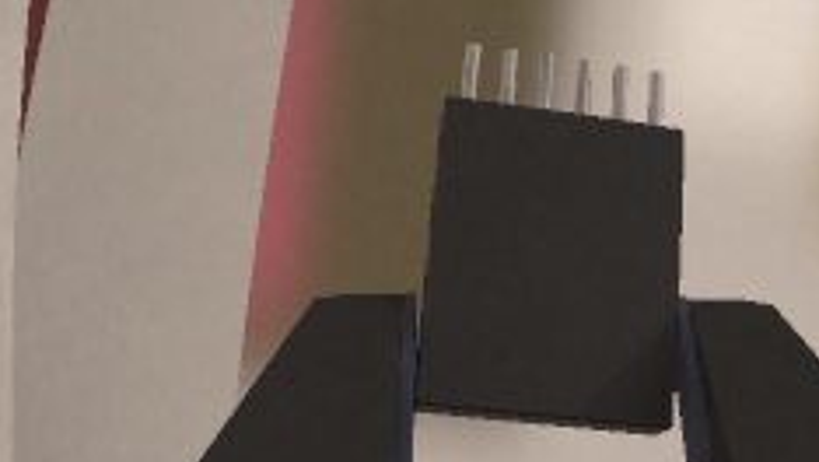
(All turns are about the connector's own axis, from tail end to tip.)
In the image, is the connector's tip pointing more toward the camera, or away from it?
Away

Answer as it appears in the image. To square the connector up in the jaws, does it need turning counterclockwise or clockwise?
Counterclockwise
